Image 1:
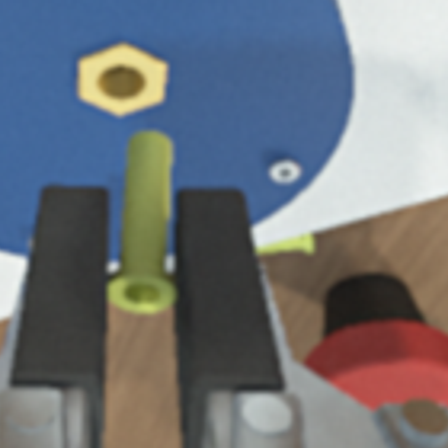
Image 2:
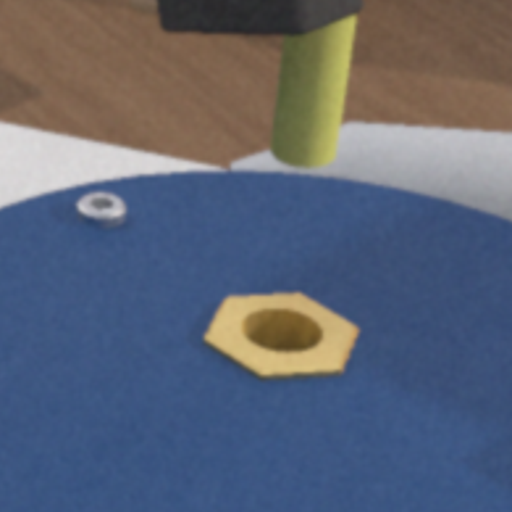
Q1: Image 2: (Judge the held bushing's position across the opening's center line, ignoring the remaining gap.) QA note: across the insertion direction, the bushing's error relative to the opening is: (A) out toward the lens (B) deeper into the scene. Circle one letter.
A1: B
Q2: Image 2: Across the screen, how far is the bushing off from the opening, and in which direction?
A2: 0.7 mm to the left
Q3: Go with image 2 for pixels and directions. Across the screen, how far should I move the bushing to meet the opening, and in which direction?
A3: 0.7 mm to the right
